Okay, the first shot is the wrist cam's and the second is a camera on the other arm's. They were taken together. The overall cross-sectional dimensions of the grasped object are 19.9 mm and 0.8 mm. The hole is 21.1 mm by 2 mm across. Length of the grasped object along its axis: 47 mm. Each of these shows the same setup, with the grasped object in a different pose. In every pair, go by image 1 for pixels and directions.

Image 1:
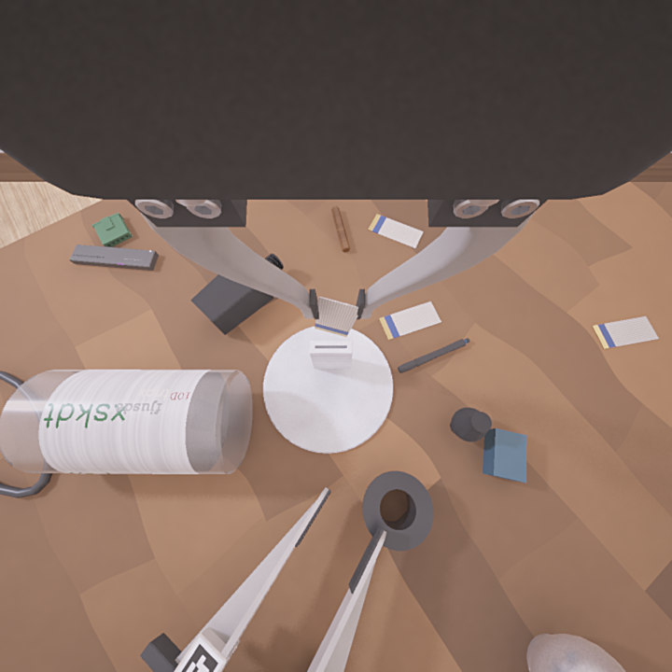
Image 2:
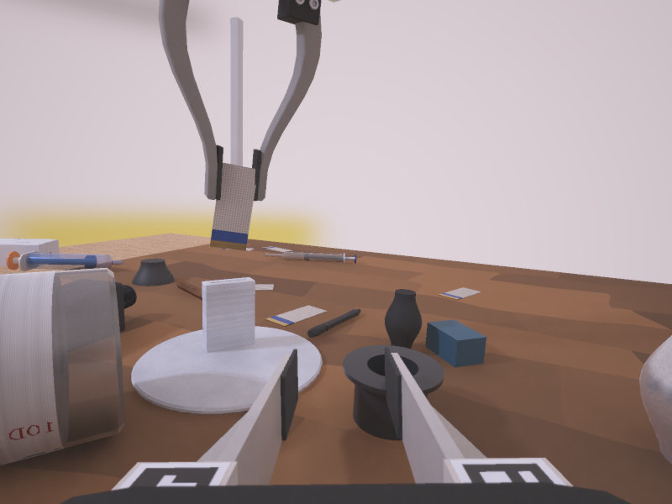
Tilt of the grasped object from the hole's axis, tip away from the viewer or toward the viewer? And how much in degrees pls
Away, 6°

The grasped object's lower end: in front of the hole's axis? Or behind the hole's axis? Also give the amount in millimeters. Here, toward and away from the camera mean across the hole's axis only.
Behind, 2.7 mm

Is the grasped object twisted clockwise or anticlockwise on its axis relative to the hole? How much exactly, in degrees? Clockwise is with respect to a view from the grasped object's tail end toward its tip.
Clockwise, 13°

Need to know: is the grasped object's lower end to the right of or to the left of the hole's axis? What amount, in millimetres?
Right, 0.5 mm

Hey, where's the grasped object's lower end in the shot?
[330, 332]

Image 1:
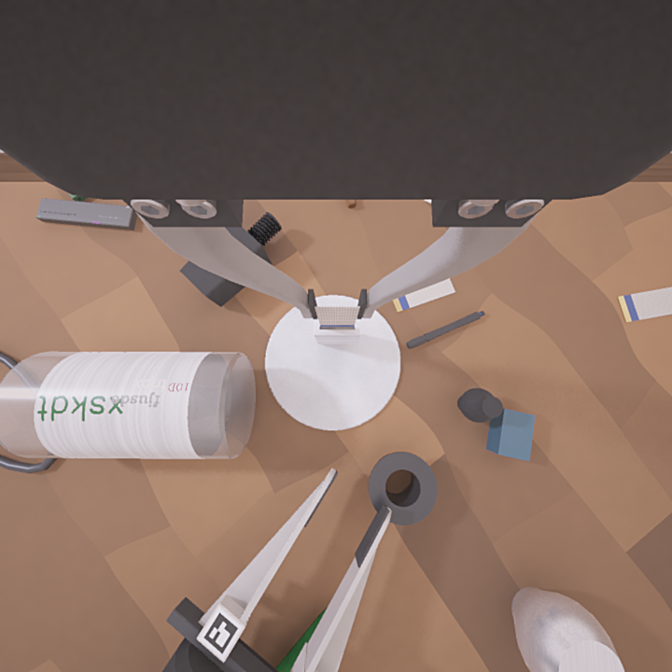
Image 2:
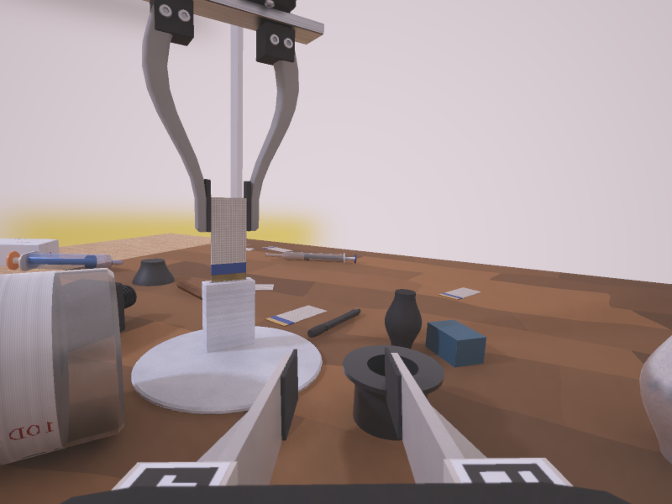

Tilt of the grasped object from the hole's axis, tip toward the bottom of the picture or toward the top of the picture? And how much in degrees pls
0°

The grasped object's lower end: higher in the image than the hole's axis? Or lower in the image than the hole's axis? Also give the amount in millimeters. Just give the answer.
0.0 mm

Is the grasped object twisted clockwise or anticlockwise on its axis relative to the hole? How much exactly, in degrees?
0°

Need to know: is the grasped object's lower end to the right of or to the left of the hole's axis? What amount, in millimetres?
0.0 mm

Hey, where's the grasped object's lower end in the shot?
[337, 327]

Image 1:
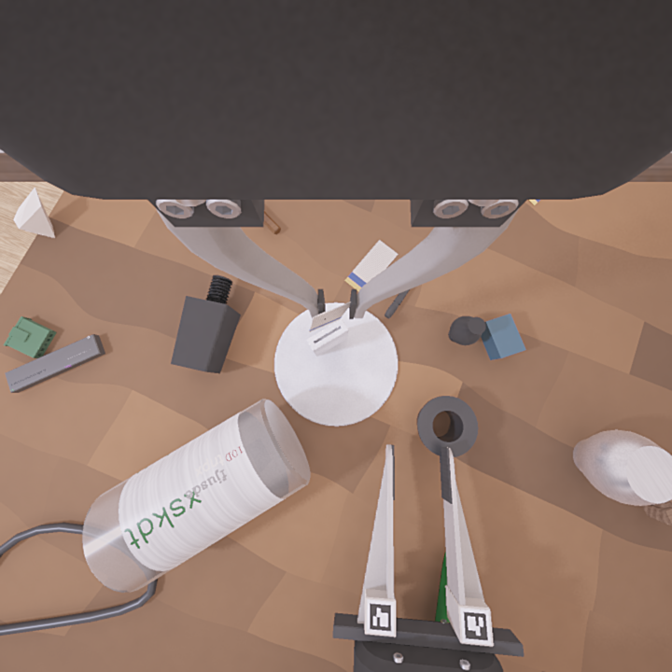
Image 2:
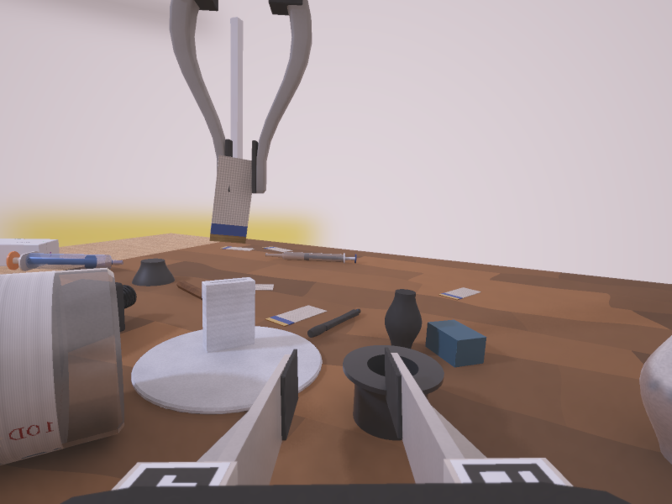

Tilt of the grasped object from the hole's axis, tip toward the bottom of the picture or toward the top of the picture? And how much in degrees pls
Up, 3°

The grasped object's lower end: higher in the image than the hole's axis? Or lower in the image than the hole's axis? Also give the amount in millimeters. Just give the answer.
Higher, 1.7 mm

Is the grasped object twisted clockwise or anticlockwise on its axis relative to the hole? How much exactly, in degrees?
Clockwise, 7°

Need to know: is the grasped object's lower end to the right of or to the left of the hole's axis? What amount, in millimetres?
Left, 1.1 mm

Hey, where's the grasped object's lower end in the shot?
[324, 325]

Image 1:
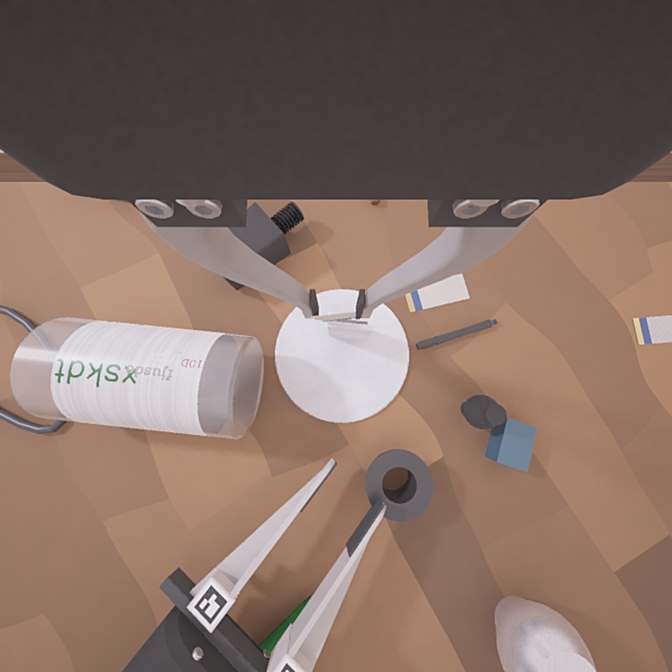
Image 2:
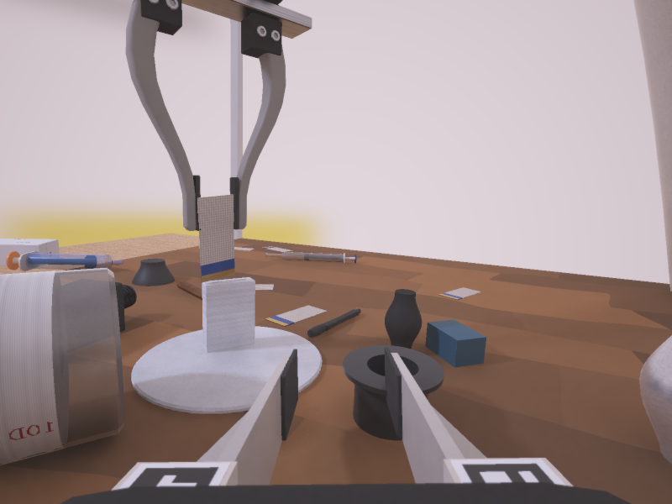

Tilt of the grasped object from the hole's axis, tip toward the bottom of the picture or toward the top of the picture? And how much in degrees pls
Up, 10°

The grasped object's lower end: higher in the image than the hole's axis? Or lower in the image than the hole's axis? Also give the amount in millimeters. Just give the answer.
Higher, 0.7 mm

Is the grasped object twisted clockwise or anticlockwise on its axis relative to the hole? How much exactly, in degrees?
Anticlockwise, 12°

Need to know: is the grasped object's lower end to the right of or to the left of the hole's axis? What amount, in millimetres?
Left, 5.9 mm

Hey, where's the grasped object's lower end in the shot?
[340, 319]
